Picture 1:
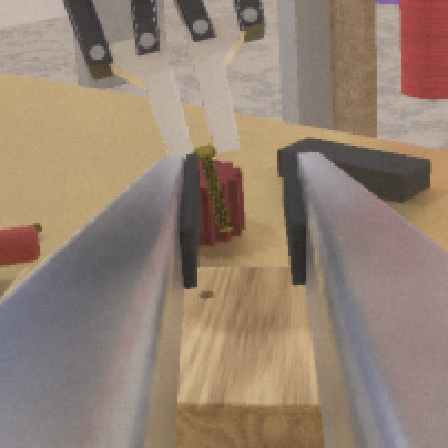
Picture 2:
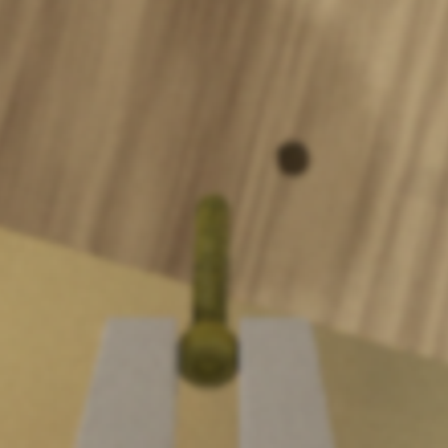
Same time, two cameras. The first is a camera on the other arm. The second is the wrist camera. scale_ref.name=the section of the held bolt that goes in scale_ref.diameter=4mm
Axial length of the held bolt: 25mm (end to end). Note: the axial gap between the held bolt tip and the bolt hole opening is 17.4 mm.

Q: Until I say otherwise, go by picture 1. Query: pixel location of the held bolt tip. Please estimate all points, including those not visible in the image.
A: (225, 230)
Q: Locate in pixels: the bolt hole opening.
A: (206, 294)
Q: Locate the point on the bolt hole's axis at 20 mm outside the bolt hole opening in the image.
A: (201, 230)
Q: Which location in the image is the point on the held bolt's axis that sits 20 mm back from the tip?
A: (207, 164)
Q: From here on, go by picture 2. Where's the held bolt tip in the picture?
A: (213, 206)
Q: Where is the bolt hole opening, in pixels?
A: (292, 158)
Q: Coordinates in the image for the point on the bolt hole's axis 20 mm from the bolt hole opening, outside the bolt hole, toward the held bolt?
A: (271, 171)
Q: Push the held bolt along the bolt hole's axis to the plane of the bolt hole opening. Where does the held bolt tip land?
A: (238, 192)
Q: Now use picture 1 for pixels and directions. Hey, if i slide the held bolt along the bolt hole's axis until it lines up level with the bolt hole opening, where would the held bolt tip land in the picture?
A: (229, 285)
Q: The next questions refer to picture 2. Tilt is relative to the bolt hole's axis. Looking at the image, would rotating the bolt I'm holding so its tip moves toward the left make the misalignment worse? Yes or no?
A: Yes
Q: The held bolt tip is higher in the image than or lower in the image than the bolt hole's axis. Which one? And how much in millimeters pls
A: lower, 4.3 mm
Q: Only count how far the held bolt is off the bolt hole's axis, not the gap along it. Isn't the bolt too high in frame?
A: No
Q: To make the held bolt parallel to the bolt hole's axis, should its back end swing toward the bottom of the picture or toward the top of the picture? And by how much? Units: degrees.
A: up, 31 degrees
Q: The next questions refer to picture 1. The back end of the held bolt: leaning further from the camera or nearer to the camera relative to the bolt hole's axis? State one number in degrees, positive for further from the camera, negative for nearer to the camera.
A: 30
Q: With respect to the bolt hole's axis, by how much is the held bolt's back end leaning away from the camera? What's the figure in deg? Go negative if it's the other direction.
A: 30
